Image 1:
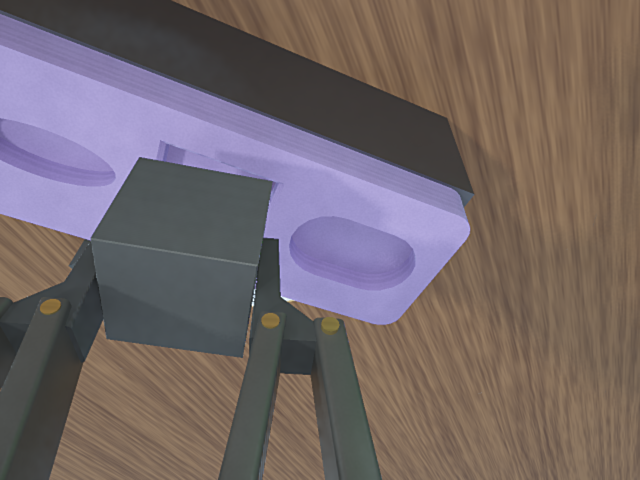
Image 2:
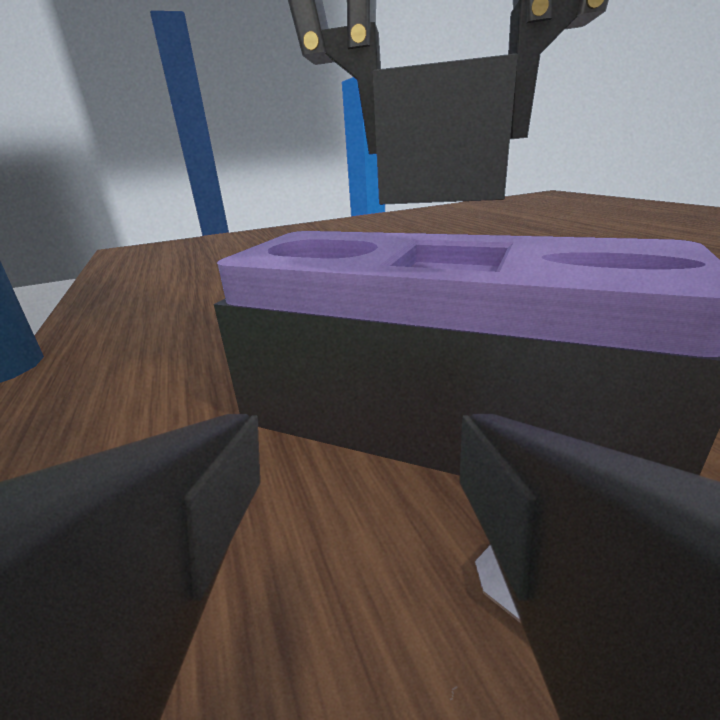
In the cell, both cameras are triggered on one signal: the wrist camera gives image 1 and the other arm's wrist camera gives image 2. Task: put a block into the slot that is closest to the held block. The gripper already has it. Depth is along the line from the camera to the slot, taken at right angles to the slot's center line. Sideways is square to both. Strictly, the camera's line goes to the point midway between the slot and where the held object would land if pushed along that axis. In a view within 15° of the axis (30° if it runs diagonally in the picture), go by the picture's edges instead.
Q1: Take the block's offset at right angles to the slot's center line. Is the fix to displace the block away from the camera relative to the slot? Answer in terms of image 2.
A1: Yes

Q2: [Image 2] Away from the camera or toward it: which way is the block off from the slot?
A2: toward

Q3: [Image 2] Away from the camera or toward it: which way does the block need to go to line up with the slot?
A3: away

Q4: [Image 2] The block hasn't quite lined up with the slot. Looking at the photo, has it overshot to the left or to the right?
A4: It has overshot to the left.

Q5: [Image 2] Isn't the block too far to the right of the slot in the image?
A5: No

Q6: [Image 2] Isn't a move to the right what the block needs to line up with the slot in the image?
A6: Yes
